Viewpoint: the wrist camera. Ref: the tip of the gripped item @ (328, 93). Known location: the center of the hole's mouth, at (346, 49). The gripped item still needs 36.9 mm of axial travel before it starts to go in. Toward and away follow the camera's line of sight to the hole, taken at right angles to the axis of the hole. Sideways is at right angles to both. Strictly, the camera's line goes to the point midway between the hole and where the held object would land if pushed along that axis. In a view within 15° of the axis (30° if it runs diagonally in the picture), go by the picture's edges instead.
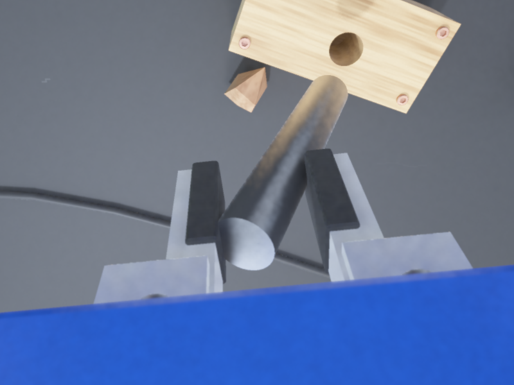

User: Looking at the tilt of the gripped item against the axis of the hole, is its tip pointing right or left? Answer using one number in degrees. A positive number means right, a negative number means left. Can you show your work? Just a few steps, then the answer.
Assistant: Tip at (328, 93)
50 mm back along its center line: (289, 161)
If it were straight, that would be at (356, 162)
The difference has a component of 58.1 px left
At about 3.72 px/mm, that's 58.1 / 3.72 = 15.6 mm
Its tail end leans asin(15.6 / 50) = 18° that way, so its tip points right
=> 18

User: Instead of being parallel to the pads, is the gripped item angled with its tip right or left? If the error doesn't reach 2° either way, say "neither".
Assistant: Right

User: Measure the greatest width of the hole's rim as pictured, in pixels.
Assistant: 36

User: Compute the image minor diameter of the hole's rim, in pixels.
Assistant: 32

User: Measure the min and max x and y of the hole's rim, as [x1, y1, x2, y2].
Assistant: [329, 32, 363, 66]

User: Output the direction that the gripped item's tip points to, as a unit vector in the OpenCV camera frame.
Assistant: [0.38, -0.52, 0.76]

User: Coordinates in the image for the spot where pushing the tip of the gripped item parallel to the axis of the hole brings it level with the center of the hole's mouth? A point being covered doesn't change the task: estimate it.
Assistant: (315, 62)
